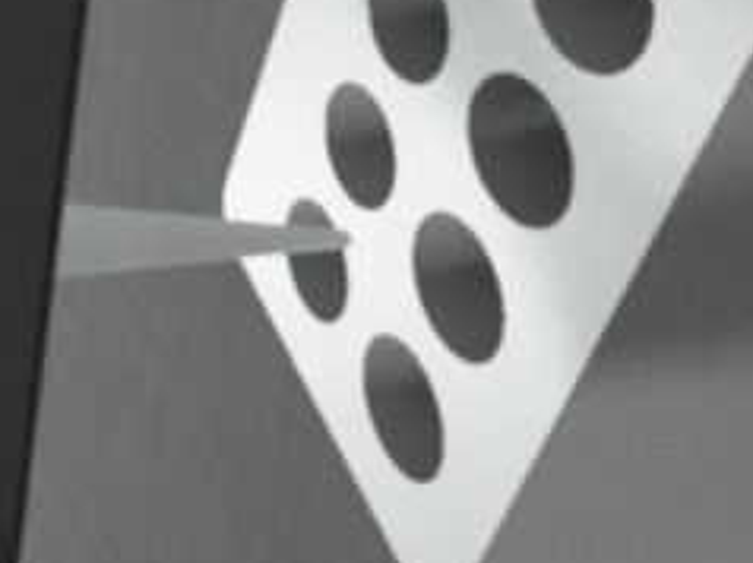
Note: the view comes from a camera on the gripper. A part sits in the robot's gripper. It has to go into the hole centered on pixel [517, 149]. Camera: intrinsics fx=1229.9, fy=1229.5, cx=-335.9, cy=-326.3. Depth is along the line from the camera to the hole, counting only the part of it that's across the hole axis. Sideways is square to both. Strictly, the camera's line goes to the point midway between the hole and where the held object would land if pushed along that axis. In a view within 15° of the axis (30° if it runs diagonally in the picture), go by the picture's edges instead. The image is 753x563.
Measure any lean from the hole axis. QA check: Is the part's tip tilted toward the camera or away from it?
The tip is tilted 3° toward the camera.

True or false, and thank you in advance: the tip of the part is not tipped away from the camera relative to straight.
True

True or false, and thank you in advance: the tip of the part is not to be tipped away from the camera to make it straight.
False

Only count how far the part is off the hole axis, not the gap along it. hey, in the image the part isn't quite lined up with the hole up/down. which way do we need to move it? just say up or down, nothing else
up

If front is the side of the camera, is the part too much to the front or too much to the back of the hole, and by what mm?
Too much to the back, 4.0 mm.
